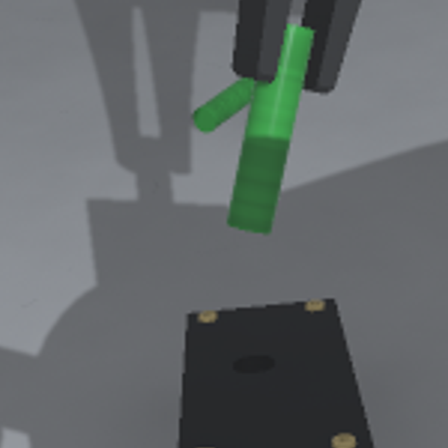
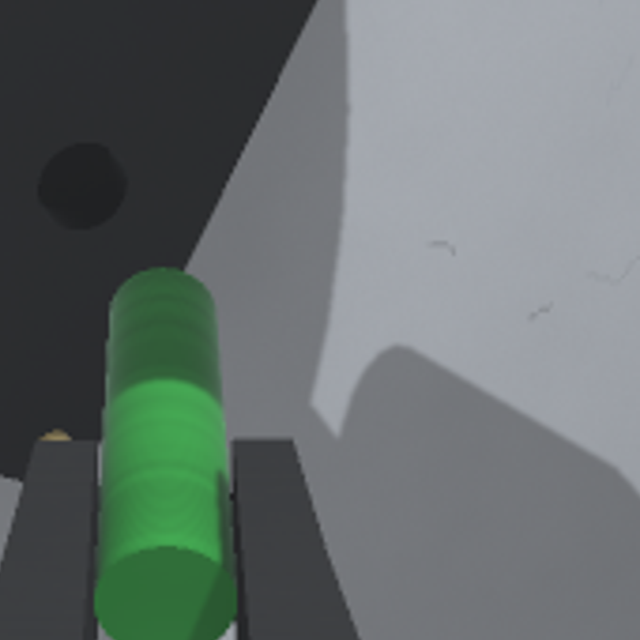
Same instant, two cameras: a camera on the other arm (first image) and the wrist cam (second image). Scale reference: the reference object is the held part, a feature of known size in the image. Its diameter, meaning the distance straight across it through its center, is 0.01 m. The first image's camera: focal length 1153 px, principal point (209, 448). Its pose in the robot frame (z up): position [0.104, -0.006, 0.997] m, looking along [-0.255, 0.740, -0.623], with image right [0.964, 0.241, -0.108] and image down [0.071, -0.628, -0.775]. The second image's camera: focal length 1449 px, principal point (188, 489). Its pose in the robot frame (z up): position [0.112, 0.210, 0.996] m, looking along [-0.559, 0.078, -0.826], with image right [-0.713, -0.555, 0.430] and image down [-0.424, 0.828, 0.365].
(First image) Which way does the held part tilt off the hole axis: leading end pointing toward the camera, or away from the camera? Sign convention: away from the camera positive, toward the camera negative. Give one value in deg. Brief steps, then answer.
If it were straight, the held part would be seen about 74° from end-on
It's seen about 83° from end-on
Its rear end leans 83 - 74 = 9° away from the camera, so its leading end points toward the camera
So: -9

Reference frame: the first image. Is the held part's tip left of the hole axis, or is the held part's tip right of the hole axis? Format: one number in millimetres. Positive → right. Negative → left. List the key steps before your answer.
Leading end at (248, 228), hole at (254, 364)
Gap along the axis ≈ 31.3 mm
Pushed straight in, it lands at (261, 362)
Its miss has a component of 7.6 px right
Scale that way ≈ 4.42 px/mm
Offset = 7.6 / 4.42 = 1.7 mm
So: 1.7

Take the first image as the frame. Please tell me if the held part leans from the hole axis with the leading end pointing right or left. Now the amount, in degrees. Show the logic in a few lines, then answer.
Leading end at (248, 228)
30 mm back along its center line: (278, 84)
If it were straight, that would be at (234, 84)
The difference has a component of 43.9 px right
At about 4.9 px/mm, that's 43.9 / 4.9 = 9.0 mm
Its rear end leans asin(9.0 / 30) = 17° that way, so its leading end points left
So: 17 deg left
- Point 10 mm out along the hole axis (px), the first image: (249, 322)
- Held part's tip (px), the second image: (163, 316)
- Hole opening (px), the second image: (83, 187)
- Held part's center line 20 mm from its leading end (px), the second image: (164, 433)
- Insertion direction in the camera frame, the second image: [-0.35, -0.54, 0.77]
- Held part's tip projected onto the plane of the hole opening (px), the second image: (66, 188)
